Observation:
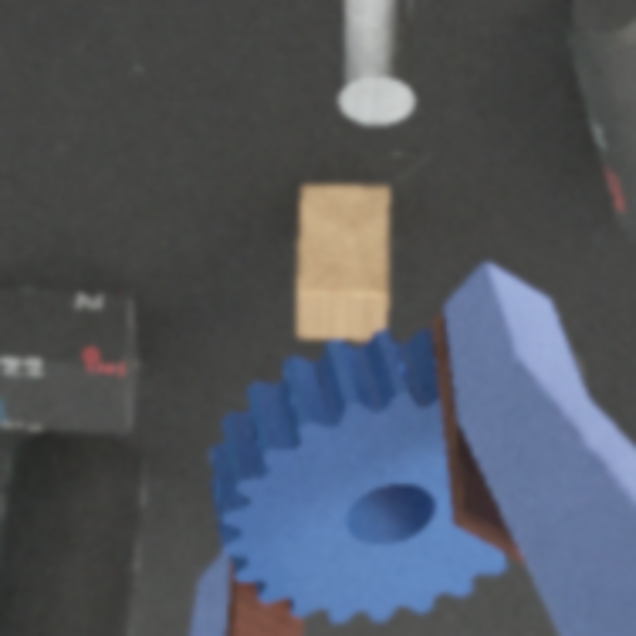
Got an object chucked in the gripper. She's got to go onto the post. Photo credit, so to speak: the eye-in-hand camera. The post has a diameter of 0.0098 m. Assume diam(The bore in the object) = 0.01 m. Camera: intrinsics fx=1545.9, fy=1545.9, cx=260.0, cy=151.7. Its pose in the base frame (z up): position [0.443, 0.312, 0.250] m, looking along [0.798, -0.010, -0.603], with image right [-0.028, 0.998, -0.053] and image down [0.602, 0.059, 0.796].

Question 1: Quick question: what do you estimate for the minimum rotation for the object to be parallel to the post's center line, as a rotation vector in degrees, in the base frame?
[12, 16, 0]

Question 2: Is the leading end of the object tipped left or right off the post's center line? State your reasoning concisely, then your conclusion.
Leading end at (371, 449)
10 mm back along its center line: (391, 517)
If it were straight, that would be at (370, 532)
The difference has a component of 21.2 px right
At about 9.24 px/mm, that's 21.2 / 9.24 = 2.3 mm
Its tail end leans asin(2.3 / 10) = 13° that way, so its leading end points left
Answer: left

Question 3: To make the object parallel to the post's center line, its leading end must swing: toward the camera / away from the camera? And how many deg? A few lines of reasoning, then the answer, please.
If it were straight, the object would be seen about 64° from end-on
It's seen about 49° from end-on
Its tail end leans 64 - 49 = 15° toward the camera, so its leading end points away from the camera
Answer: toward, 15°

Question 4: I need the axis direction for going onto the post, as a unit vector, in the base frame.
[0.00, 0.00, -1.00]

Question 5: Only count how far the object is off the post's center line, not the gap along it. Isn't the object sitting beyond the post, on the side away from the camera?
Yes

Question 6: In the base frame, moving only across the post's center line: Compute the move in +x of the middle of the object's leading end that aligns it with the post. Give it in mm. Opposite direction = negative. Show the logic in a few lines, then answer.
Move right ≈ 0.2 mm, along [-0.08, 1.00, 0.00]
Move away from the camera ≈ -1.1 mm, along [1.00, 0.08, 0.00]
x: 0.2 × -0.08 + -1.1 × 1.0 = -1.1 mm
Answer: -1.1

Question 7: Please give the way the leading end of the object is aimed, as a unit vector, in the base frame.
[0.28, -0.21, -0.94]

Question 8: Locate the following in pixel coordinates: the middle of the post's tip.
(376, 101)

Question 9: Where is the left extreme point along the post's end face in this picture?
(339, 100)

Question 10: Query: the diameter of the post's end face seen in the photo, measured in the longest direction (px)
74 px

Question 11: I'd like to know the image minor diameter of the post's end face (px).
46 px

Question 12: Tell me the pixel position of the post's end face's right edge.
(413, 101)

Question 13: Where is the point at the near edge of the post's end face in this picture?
(377, 77)

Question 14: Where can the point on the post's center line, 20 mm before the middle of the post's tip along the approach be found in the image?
(375, 226)

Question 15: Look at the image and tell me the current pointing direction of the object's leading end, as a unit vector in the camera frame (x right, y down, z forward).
[-0.17, -0.59, 0.79]

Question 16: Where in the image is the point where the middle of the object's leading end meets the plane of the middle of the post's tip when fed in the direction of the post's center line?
(374, 106)
